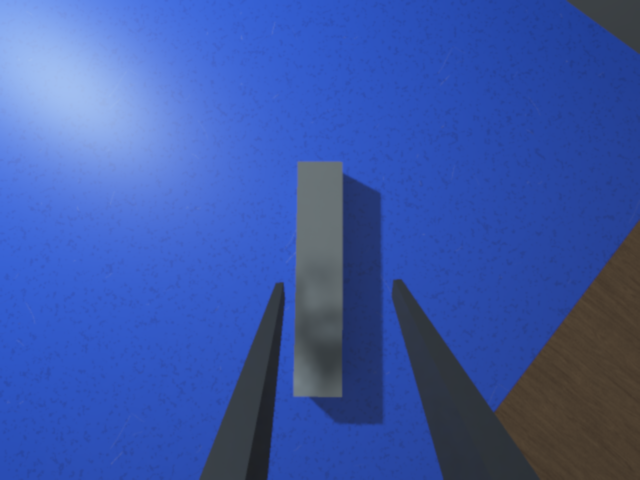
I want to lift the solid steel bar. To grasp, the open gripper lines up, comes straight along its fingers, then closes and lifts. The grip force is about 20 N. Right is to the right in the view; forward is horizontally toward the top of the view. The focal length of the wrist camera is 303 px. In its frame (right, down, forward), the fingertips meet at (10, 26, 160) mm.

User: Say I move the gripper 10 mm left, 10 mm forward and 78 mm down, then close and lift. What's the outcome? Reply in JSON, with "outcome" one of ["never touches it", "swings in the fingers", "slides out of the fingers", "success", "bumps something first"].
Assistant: {"outcome": "success"}

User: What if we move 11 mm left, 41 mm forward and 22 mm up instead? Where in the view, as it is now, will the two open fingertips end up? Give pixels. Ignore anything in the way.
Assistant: (256, 204) and (377, 201)

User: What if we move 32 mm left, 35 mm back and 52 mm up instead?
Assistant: (171, 401) and (337, 396)

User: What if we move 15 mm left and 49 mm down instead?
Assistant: (270, 285) and (353, 283)

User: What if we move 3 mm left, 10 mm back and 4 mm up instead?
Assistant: (277, 310) and (388, 307)
